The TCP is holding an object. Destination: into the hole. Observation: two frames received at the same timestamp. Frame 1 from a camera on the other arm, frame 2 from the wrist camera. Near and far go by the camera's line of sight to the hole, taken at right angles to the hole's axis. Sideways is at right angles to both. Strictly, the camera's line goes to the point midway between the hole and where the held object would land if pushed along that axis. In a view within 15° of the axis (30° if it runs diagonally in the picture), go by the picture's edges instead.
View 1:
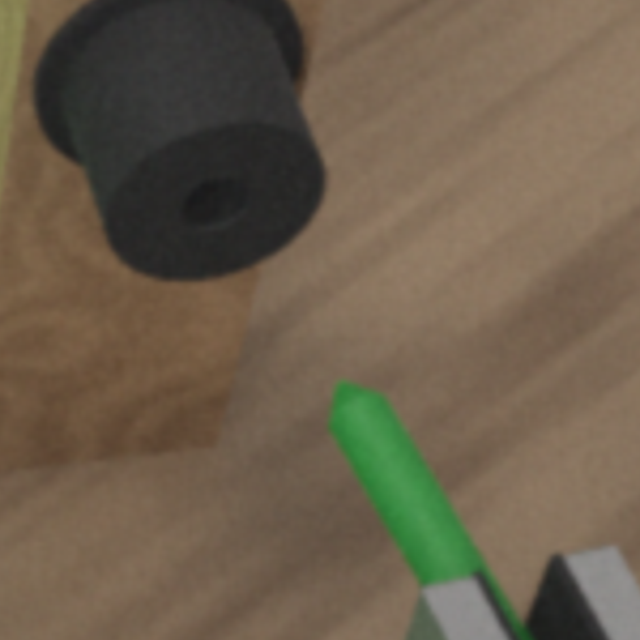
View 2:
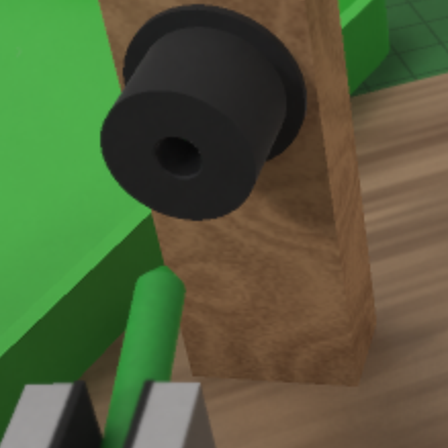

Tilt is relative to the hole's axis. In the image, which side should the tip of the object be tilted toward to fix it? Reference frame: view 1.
Right

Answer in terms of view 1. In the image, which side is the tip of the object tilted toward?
Left

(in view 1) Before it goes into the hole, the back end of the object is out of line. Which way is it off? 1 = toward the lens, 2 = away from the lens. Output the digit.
2

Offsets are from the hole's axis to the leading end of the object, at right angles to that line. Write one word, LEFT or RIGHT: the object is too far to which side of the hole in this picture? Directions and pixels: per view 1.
RIGHT

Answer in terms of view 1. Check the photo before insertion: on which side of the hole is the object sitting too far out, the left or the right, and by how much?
The right, 3.6 mm

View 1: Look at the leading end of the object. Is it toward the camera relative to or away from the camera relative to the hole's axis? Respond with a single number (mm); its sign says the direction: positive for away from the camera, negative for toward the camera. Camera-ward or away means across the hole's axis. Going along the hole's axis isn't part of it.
1.9

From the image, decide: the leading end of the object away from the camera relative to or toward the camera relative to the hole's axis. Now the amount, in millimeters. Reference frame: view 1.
1.9 mm away
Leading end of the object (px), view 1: (340, 385)
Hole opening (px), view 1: (216, 204)
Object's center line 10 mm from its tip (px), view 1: (409, 500)
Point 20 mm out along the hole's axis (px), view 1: (296, 422)
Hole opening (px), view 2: (178, 158)
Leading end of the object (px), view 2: (164, 269)
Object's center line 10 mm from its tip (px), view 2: (149, 347)
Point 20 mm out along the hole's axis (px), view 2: (108, 285)
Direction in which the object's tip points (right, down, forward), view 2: [-0.08, -0.67, 0.74]
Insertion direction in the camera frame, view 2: [0.10, -0.64, 0.76]
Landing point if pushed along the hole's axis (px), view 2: (218, 162)
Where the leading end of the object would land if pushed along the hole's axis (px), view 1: (271, 202)

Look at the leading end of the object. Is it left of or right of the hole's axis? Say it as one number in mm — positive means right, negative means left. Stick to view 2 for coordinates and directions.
3.7

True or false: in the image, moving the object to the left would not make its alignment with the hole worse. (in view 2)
True
